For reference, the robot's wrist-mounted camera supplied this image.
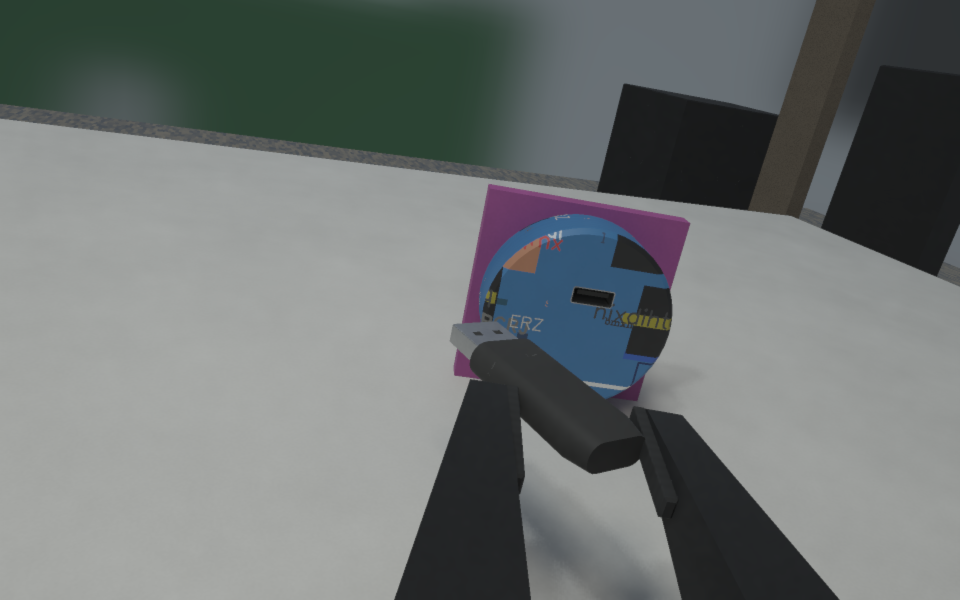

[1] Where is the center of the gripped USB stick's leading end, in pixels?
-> (473, 330)

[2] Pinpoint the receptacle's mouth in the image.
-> (592, 297)

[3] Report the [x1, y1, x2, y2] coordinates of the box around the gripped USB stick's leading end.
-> [448, 320, 496, 341]

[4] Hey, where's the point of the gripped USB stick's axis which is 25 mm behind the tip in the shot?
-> (535, 384)

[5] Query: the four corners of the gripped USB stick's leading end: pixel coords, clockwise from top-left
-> (452, 323), (496, 320), (493, 338), (448, 341)

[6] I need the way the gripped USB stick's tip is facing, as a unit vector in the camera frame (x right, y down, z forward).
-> [-0.51, -0.40, 0.76]

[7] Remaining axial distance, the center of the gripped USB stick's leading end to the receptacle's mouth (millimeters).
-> 45 mm

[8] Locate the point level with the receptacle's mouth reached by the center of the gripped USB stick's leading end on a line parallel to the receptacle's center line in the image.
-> (465, 267)

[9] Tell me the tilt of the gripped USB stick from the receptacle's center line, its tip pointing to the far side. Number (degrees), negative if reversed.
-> -16

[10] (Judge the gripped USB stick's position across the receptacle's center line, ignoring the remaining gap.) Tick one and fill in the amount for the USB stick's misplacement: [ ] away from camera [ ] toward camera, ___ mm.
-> Toward camera, 22 mm

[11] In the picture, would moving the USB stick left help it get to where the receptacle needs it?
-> No

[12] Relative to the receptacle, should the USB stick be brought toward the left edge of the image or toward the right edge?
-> It should be brought toward the right edge.

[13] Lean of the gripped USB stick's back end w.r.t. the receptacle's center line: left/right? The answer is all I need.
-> Right

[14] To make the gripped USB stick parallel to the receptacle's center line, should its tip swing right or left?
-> Right
